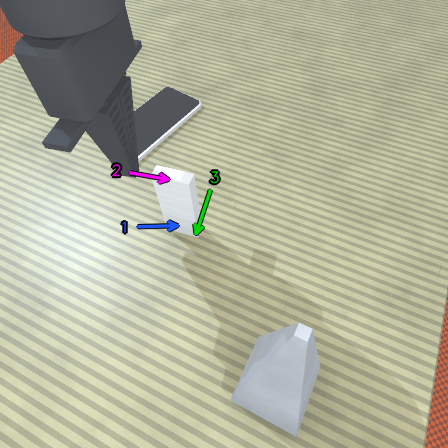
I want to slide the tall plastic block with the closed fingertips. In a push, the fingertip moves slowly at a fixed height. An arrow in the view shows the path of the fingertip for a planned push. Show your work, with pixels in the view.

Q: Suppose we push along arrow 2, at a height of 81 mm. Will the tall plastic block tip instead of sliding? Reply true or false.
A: Center of mass: (179, 204)
Path: (130, 172) to (168, 179)
The push is 81 mm up, and the edge of the base is 18 mm past the center of mass.
Tipping takes table friction over about 0.2, and most tables have more.
Answer: true
